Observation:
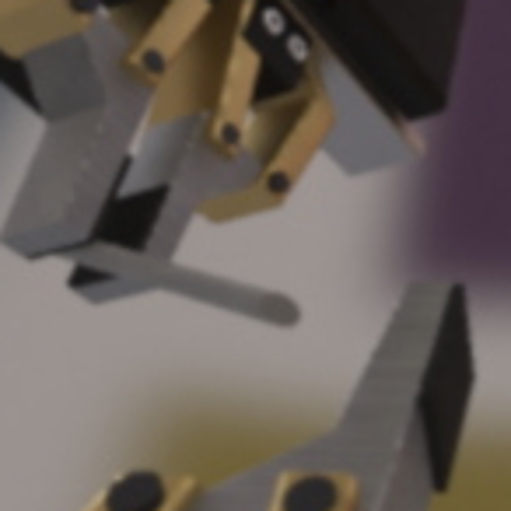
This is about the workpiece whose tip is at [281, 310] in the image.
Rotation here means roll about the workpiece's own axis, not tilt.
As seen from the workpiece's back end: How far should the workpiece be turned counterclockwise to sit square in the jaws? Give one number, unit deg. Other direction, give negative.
7
